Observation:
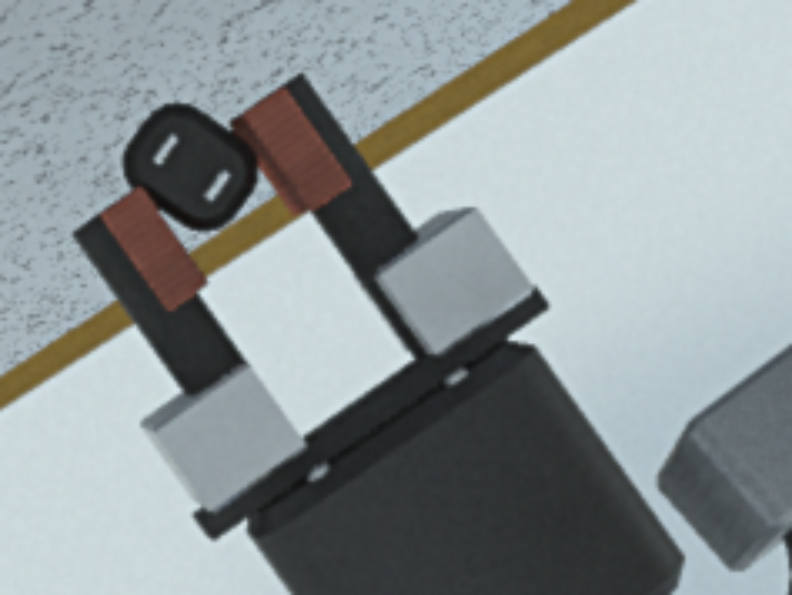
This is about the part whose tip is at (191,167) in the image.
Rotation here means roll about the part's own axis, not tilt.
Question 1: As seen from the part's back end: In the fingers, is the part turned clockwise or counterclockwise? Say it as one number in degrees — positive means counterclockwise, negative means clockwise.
-19.5
